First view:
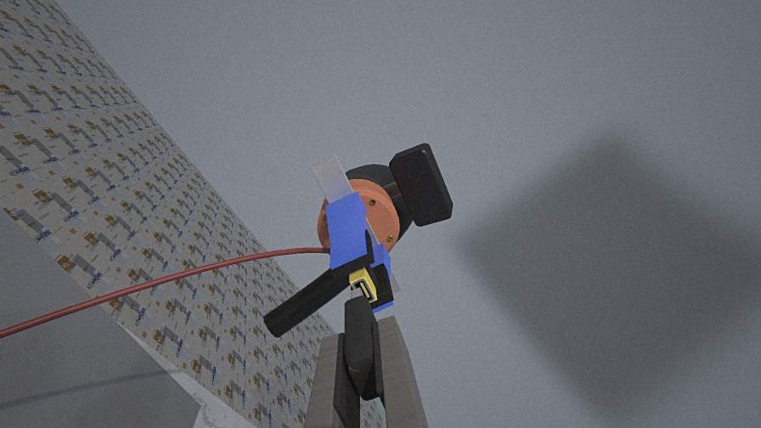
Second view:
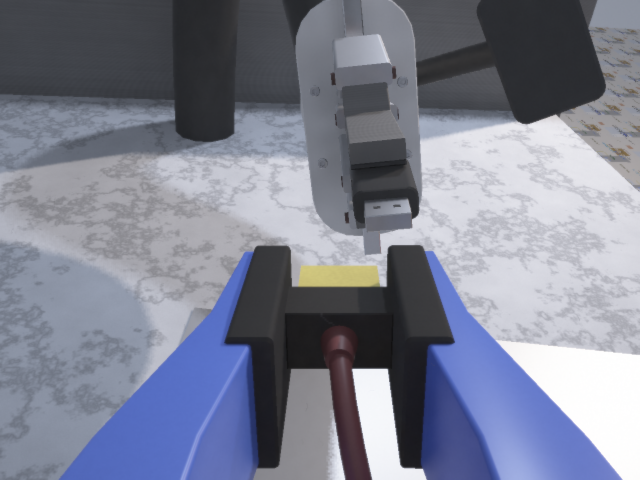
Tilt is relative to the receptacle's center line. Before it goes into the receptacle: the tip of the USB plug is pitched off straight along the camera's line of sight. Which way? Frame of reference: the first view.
Away from the lens

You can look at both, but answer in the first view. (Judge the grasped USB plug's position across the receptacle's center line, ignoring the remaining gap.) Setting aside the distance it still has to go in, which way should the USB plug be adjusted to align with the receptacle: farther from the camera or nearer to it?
Farther

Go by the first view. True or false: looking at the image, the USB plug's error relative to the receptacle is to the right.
False

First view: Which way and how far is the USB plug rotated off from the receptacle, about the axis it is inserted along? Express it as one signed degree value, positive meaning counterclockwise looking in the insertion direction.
-5°
